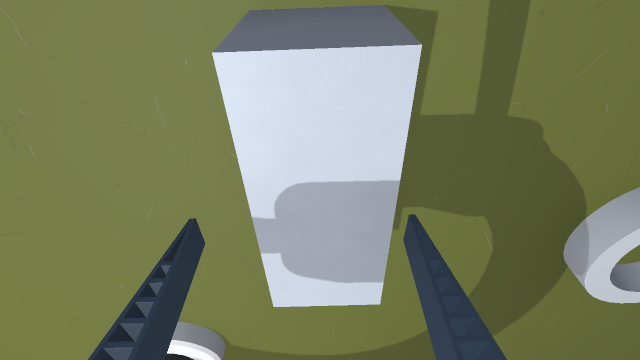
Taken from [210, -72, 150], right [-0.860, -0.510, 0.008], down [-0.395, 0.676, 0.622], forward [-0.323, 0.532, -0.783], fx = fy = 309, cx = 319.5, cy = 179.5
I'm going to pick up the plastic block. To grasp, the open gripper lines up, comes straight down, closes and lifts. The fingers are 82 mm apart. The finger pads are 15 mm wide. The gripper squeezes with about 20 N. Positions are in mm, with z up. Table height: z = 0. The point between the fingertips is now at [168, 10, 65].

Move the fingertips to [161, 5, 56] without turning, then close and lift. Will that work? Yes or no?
Yes
